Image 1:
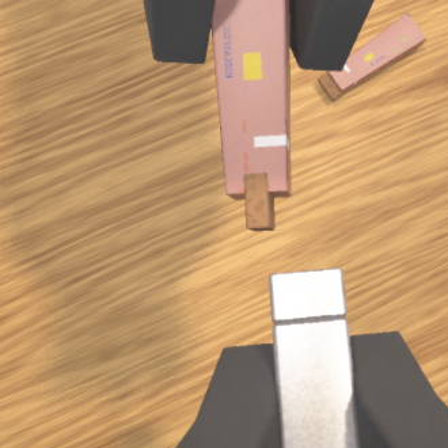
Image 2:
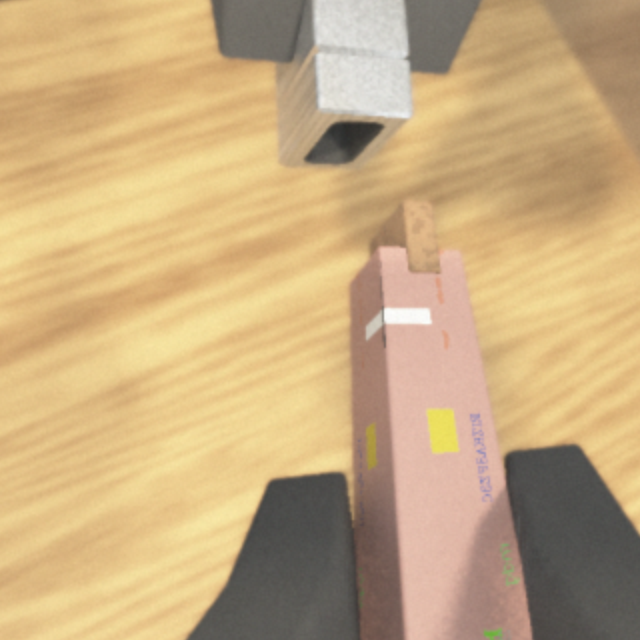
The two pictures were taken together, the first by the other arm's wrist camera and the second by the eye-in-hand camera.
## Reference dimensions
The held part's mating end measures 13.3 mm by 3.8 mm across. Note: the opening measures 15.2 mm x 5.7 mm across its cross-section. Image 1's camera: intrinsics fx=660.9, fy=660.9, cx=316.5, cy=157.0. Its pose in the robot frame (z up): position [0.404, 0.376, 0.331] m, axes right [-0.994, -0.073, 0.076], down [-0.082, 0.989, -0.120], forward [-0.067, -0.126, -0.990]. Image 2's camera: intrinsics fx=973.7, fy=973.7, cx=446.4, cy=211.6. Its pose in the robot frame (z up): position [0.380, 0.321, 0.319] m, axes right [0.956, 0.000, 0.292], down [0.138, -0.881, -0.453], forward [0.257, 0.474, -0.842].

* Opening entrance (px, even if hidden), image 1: [306, 280]
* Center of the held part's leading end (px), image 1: [261, 229]
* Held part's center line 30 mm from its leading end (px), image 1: [253, 57]
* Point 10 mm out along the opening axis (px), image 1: [301, 220]
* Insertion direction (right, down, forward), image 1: [0.09, 0.94, -0.32]
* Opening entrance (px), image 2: [342, 144]
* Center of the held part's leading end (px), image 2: [399, 223]
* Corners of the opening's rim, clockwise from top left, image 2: [336, 121], [385, 123], [347, 164], [303, 162]
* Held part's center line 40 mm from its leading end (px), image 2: [435, 578]
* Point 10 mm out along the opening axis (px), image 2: [346, 226]
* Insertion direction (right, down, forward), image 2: [-0.08, -0.97, 0.24]
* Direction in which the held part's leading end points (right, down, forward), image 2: [-0.11, -0.91, 0.41]
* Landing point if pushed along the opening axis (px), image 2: [394, 149]
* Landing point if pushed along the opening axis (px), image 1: [265, 284]
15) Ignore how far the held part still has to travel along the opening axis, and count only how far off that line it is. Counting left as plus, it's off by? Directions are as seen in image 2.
-6 mm
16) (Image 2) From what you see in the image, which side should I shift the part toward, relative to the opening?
The left
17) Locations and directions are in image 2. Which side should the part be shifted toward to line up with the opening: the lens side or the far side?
the lens side
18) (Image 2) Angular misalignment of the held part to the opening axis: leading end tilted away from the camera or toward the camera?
Away
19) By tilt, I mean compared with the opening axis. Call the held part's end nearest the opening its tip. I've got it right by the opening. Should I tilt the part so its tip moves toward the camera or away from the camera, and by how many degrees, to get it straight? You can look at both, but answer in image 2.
Tip toward the camera, 10°
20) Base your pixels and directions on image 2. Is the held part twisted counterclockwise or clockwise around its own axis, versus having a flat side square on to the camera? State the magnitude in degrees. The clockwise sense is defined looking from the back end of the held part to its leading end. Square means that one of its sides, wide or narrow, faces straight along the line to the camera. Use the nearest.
Clockwise, 22°
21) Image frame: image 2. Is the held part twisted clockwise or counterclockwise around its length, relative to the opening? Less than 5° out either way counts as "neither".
neither
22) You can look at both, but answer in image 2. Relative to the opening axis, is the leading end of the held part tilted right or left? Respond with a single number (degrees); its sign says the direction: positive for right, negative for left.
-1
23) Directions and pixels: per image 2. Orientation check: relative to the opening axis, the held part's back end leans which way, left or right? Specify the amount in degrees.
Right, 1°
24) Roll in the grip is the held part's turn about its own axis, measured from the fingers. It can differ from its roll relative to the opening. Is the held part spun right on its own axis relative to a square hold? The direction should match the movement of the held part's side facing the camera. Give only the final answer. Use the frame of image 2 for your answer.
Yes
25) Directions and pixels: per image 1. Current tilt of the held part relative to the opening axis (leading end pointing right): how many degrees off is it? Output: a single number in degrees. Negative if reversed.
-1
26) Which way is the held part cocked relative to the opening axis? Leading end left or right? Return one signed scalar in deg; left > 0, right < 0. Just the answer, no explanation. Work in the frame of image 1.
1
